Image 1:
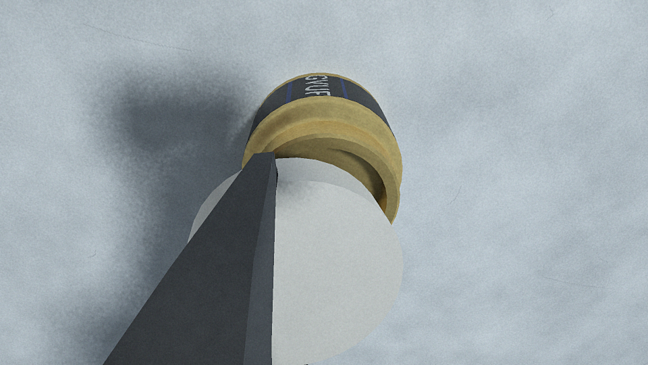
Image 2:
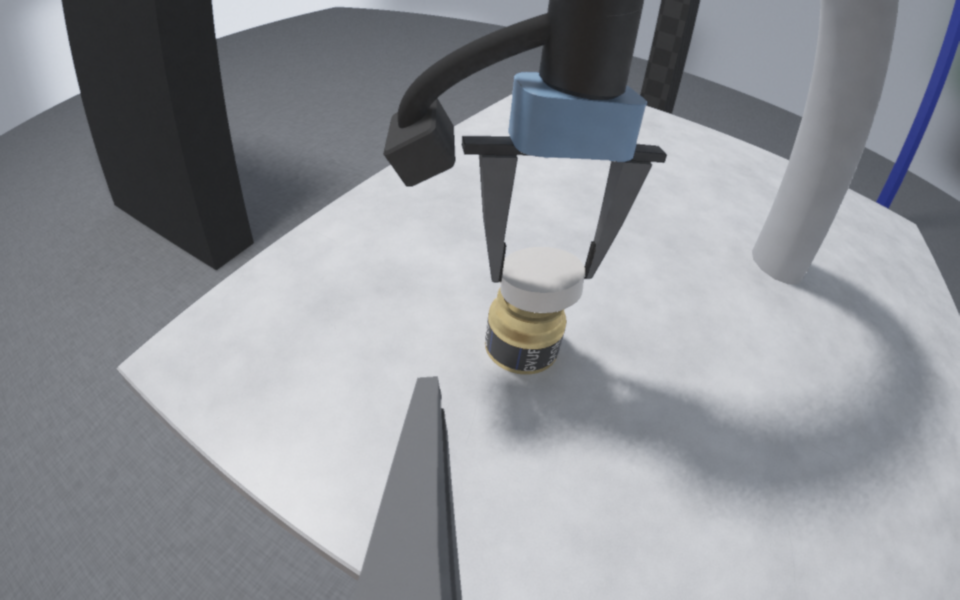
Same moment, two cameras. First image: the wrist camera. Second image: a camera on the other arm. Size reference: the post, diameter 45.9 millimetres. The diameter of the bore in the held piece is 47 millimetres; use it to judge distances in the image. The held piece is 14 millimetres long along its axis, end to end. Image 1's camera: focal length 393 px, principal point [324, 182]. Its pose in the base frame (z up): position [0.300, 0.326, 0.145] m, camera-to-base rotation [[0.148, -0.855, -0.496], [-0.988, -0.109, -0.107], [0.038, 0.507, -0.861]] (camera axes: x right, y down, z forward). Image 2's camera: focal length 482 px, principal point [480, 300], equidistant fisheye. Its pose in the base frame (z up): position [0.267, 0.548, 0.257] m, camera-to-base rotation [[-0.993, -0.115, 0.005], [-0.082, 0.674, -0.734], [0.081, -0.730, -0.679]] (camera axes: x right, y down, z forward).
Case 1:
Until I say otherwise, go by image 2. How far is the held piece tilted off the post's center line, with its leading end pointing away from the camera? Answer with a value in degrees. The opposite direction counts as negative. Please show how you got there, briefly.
If it were straight, the held piece would be seen about 50° from end-on
It's seen about 55° from end-on
Its back end leans 55 - 50 = 5° away from the camera, so its leading end points toward the camera
Final answer: -5

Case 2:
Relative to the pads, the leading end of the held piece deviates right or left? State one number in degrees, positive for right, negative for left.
7

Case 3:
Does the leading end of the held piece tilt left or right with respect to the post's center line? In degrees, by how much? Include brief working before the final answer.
Leading end at [541, 287]
10 mm back along its center line: [542, 274]
If it were straight, that would be at [544, 275]
The difference has a component of 2.6 px left
At about 1.64 px/mm, that's 2.6 / 1.64 = 1.6 mm
Its back end leans asin(1.6 / 10) = 9° that way, so its leading end points right
Final answer: 9° right

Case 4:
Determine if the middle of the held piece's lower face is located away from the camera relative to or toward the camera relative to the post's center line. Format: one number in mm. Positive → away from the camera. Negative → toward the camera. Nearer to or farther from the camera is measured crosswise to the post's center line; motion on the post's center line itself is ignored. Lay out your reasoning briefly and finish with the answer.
Image 2: leading end at [541, 287], post at [531, 297]
Image 1: leading end at [290, 249], post at [324, 205]
Let g be the gap along the axis, d the offset away from image 2's camera, and s the offset to the right in image 2
s ≈ 4.9 mm
In image 2 it looks 7.4 mm out along the axis: 0.75 g + 0.66 d - 0.01 s = 7.4
In image 1 it looks -9.6 mm across the axis (right is positive): 0.94 d - 0.35 s = -9.6
Solving: g = 17.3 mm, d = -8.4 mm
Final answer: -8.4
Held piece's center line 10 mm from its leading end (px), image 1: [294, 272]
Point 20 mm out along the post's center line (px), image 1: [327, 248]
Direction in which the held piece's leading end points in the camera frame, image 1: [-0.16, -0.39, 0.91]
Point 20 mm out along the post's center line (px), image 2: [536, 274]
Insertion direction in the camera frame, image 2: [-0.08, 0.73, 0.68]
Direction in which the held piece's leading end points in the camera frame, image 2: [0.05, 0.81, 0.59]
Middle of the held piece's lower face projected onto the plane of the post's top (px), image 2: [537, 307]
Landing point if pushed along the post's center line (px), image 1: [292, 211]

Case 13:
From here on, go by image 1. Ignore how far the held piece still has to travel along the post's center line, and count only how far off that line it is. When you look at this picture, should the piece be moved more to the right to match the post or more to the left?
right

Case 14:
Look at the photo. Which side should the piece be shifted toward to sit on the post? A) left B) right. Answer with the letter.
B
